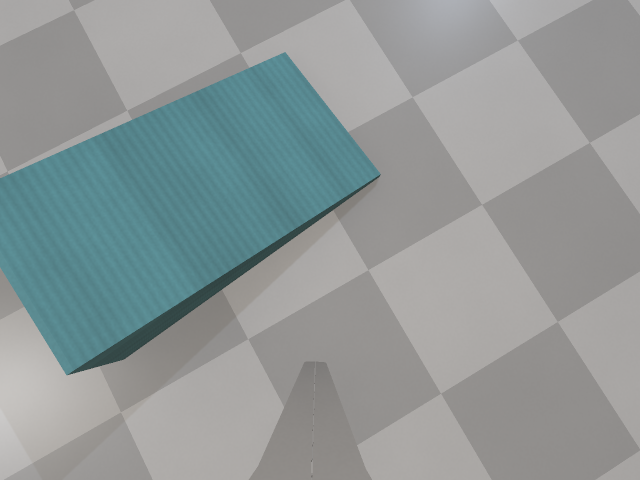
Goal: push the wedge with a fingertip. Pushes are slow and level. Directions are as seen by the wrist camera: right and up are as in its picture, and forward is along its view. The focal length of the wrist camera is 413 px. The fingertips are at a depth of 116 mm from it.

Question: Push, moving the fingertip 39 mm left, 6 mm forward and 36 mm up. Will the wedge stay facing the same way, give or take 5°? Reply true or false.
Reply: true
